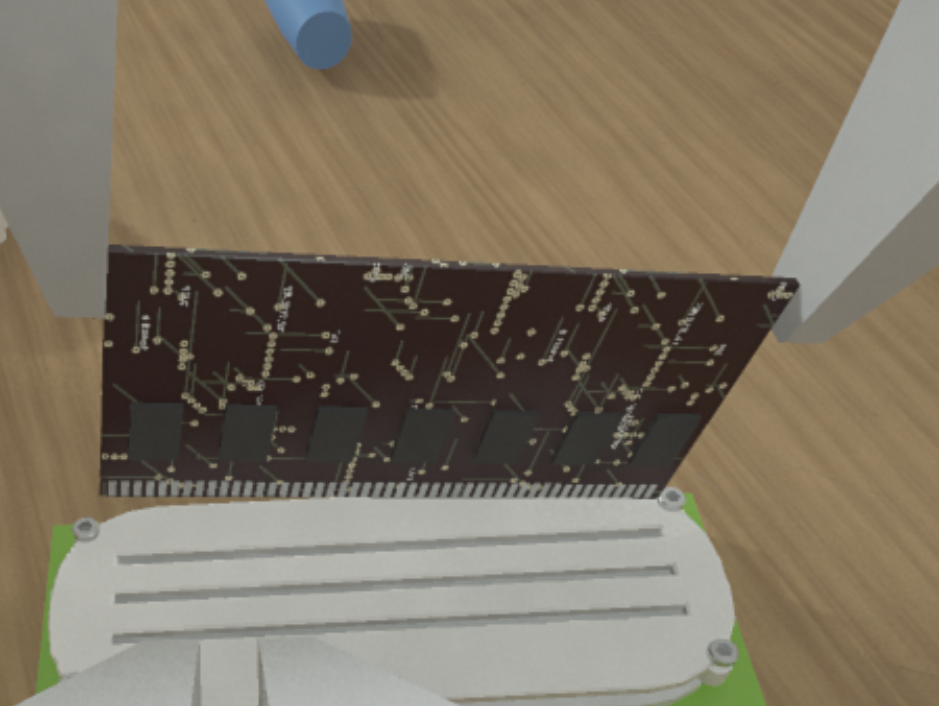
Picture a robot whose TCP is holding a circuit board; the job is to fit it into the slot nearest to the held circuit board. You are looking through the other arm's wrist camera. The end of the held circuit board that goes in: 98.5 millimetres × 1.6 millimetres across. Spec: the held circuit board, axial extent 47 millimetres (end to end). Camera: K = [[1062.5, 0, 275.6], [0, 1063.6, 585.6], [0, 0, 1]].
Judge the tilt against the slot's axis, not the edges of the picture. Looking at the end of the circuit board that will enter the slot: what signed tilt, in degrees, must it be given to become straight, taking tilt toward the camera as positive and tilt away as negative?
-2.2°
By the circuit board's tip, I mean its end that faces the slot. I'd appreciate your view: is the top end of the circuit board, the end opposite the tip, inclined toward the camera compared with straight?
No
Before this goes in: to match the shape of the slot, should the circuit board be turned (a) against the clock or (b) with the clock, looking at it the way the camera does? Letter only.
b
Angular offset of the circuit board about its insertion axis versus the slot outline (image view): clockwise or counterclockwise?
counterclockwise
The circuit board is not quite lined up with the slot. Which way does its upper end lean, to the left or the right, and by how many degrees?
To the right, 10.2°
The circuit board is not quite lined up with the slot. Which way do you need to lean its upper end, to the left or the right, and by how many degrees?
To the left, 10.2°
